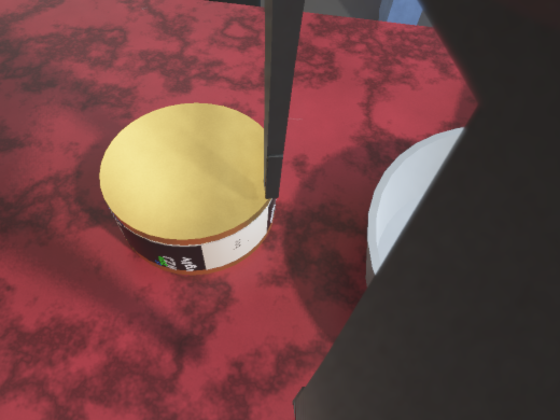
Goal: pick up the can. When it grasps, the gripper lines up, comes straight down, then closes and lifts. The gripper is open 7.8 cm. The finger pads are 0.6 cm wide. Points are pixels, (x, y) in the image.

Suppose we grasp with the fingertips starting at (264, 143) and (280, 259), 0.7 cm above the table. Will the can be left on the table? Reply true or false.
true
